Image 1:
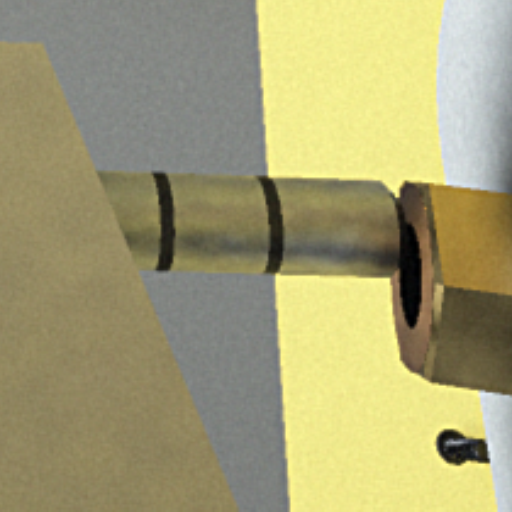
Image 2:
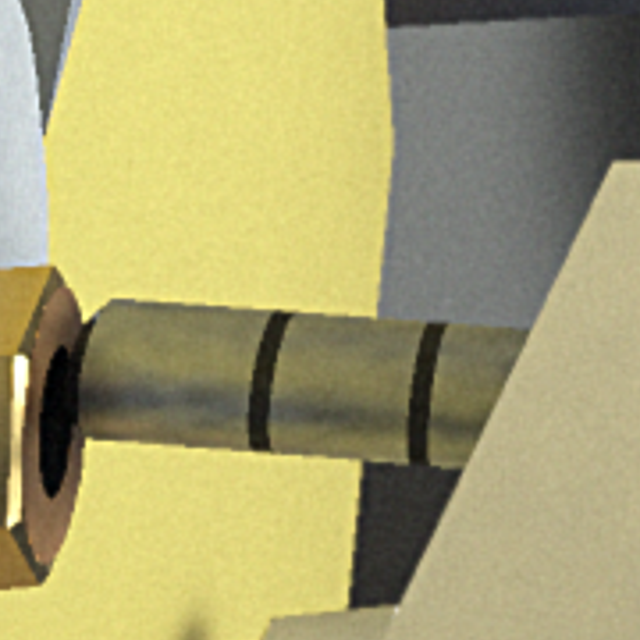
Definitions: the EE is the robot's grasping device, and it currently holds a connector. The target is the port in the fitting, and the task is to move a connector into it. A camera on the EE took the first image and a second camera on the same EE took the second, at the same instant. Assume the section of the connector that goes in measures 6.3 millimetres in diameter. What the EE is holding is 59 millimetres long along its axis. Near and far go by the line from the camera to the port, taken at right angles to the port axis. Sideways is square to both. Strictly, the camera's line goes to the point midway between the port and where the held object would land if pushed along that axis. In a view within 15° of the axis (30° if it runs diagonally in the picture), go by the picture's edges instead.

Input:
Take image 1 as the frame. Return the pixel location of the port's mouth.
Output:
(410, 274)
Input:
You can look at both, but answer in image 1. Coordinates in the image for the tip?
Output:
(396, 228)
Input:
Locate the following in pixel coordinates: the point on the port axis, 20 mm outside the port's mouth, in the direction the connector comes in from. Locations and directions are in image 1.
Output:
(118, 232)
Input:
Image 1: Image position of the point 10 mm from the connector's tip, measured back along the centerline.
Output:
(256, 224)
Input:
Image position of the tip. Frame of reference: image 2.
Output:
(83, 366)
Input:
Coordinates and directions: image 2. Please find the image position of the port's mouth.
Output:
(56, 421)
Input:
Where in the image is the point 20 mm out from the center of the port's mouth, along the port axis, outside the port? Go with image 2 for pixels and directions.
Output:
(486, 385)
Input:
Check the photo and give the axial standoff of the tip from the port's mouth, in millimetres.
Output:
0.5
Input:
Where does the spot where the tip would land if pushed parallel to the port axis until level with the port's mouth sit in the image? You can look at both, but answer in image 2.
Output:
(72, 367)
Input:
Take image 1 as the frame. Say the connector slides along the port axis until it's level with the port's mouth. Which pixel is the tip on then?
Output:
(403, 229)
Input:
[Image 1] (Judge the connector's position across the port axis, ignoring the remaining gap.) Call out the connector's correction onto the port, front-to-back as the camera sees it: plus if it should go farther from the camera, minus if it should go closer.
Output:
-2.0 mm
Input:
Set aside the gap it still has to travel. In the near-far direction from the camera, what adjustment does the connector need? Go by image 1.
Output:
Move it nearer the camera.
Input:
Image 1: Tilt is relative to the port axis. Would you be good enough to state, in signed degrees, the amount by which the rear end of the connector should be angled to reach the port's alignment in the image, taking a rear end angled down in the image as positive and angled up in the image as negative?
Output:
-6°
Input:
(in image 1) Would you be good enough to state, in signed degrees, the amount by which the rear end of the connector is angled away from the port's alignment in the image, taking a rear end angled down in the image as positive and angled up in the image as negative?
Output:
+6°
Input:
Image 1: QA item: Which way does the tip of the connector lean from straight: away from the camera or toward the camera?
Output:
The tip leans 8° away from the camera.
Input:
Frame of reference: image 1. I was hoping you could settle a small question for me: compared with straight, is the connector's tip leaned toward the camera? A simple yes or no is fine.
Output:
No
